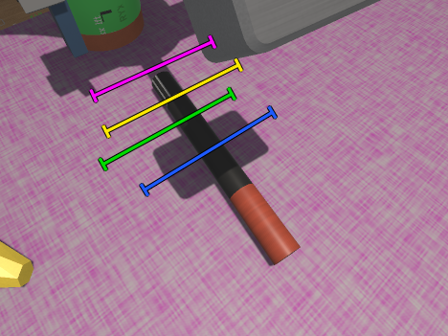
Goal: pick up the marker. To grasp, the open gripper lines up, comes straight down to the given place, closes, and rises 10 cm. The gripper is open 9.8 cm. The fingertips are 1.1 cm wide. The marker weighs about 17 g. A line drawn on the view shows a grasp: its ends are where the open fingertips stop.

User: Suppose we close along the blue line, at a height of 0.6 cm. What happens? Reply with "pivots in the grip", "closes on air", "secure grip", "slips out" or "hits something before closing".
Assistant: secure grip
